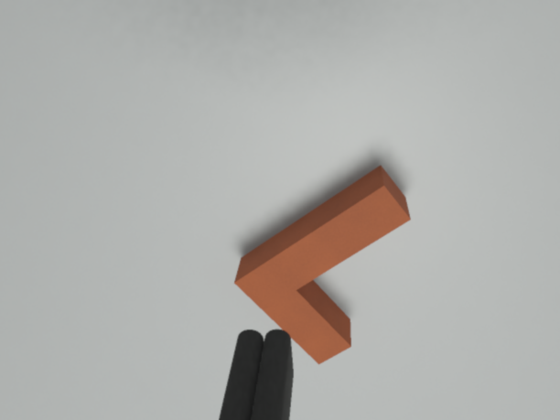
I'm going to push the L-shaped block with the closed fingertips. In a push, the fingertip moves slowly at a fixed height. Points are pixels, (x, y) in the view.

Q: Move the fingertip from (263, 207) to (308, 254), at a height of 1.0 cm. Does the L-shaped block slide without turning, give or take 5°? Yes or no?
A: Yes
